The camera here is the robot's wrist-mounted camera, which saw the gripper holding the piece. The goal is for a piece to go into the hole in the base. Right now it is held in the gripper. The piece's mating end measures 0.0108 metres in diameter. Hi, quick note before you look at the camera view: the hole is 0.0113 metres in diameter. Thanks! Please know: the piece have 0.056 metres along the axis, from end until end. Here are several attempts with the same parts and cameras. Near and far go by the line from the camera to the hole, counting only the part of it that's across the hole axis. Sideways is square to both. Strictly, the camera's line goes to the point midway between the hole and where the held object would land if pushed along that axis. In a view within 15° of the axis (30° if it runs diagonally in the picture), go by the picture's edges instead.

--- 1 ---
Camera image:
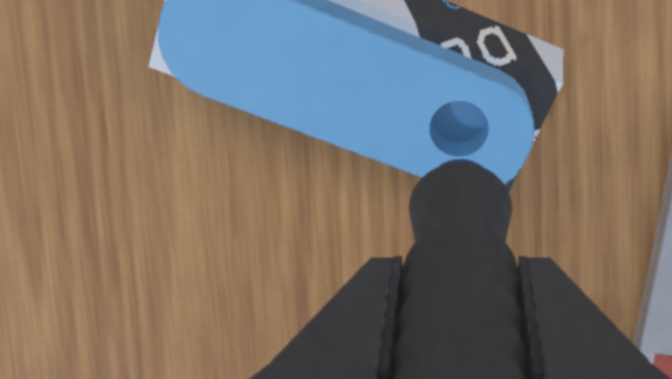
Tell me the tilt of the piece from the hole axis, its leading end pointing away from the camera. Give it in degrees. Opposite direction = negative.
-0.2

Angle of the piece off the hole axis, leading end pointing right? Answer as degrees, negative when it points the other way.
+0.6

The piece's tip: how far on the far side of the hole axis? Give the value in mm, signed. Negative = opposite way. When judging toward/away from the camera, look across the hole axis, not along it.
+0.2

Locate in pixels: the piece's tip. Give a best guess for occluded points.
(460, 188)

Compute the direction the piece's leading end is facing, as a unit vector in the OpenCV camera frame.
[0.00, -0.46, 0.89]

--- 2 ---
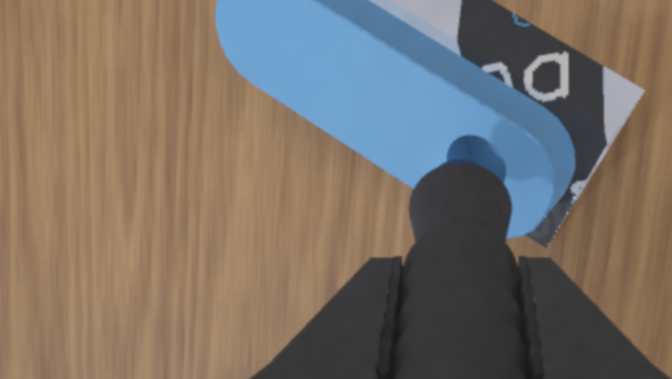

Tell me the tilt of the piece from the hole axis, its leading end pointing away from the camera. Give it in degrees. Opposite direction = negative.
+21.6

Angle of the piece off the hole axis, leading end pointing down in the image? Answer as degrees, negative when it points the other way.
-17.8

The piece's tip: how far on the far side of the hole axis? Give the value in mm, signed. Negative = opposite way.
-1.3

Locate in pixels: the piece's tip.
(460, 188)

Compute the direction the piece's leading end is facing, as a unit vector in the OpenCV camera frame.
[0.00, -0.46, 0.89]

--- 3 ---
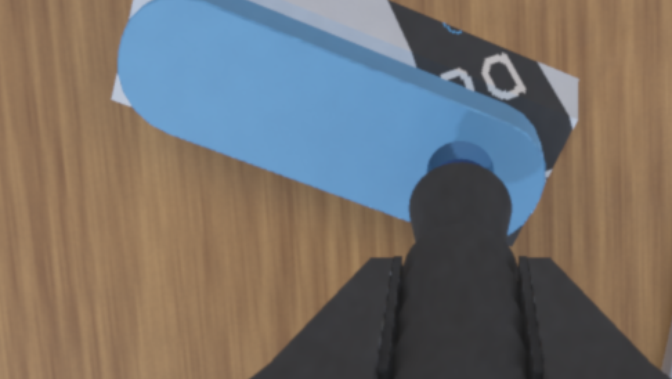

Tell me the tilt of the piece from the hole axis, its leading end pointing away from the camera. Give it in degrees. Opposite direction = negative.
0.0

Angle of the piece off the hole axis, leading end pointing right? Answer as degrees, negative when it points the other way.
0.0

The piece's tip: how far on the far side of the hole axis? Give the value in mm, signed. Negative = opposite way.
0.0

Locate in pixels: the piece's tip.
(460, 188)

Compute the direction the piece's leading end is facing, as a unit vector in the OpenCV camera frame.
[0.00, -0.46, 0.89]

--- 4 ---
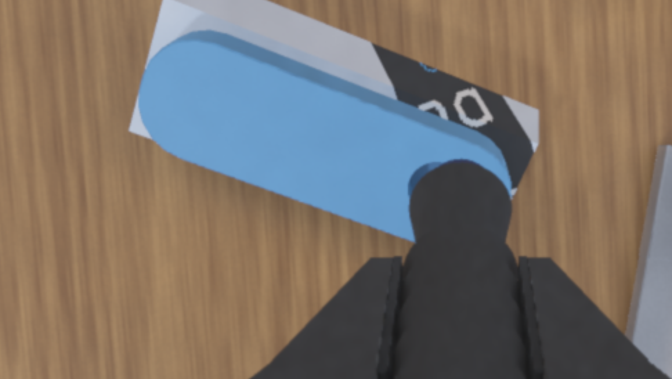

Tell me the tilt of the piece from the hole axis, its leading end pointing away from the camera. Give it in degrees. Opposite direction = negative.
-3.7

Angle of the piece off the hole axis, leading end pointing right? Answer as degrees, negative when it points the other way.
+2.2

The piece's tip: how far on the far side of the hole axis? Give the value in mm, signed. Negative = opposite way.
-9.2

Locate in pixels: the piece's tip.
(460, 188)

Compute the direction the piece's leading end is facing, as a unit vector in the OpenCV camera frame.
[0.00, -0.46, 0.89]

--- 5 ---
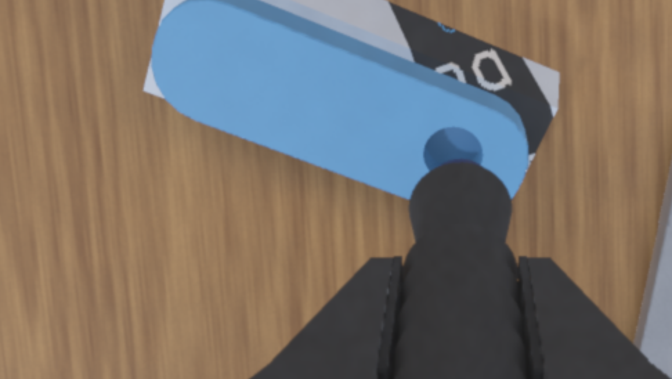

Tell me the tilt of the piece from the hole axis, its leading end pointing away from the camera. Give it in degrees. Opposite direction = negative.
0.0

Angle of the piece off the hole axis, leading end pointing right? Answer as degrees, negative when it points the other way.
0.0

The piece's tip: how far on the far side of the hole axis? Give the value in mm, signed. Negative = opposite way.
-4.0

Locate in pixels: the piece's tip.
(460, 188)

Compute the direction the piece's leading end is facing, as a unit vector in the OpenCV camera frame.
[0.00, -0.46, 0.89]

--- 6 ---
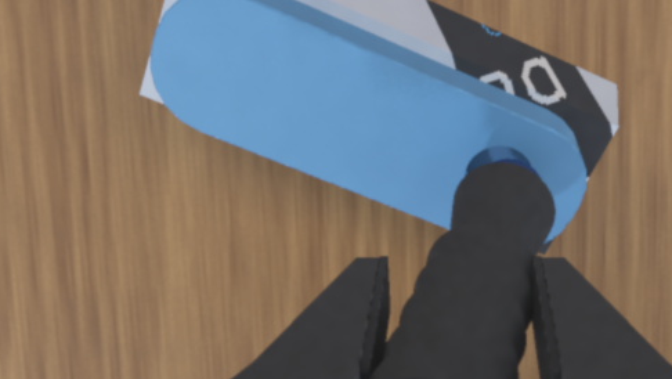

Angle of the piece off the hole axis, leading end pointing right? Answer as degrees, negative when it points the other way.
+11.4

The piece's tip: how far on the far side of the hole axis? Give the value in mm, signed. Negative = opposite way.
+0.6

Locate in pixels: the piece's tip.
(510, 188)

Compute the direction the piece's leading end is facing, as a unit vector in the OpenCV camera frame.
[0.20, -0.46, 0.86]

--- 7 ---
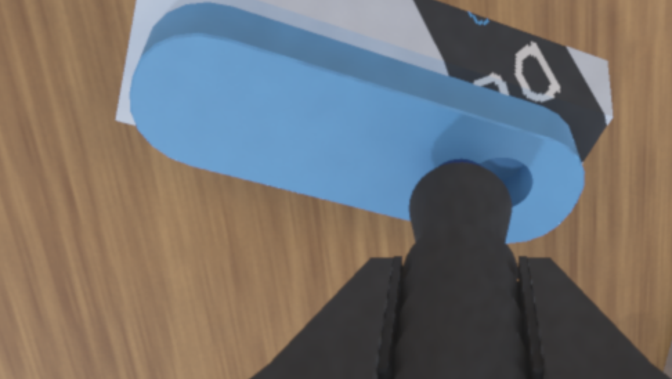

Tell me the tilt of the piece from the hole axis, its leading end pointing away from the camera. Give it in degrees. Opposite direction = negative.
+15.0

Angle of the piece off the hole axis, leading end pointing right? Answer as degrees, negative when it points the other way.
+3.1

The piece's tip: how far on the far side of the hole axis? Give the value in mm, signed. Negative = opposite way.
-2.0

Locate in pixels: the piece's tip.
(460, 188)

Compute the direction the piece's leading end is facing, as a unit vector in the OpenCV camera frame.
[0.00, -0.46, 0.89]
